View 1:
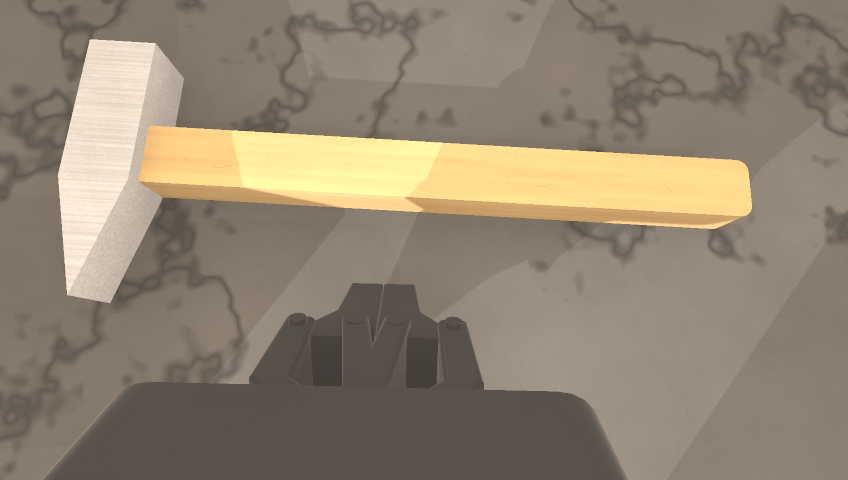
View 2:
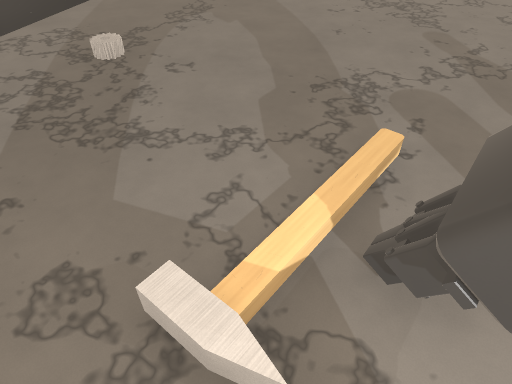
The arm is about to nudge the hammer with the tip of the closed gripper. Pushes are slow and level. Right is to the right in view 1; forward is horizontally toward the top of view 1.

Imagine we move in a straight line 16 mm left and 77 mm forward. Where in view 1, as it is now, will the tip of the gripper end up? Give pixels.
(342, 96)

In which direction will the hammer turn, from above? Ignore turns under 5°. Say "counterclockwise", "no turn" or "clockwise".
counterclockwise
